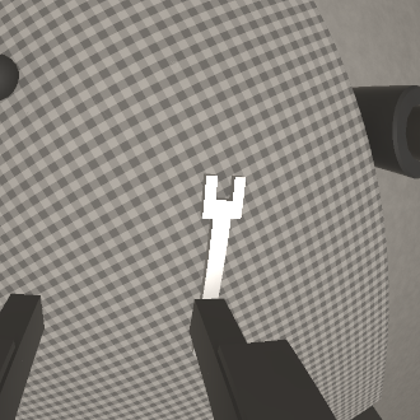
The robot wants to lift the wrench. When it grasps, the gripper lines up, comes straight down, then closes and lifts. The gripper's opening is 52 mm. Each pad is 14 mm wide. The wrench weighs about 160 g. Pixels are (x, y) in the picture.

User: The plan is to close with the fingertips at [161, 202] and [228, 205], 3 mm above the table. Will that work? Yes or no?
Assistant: No
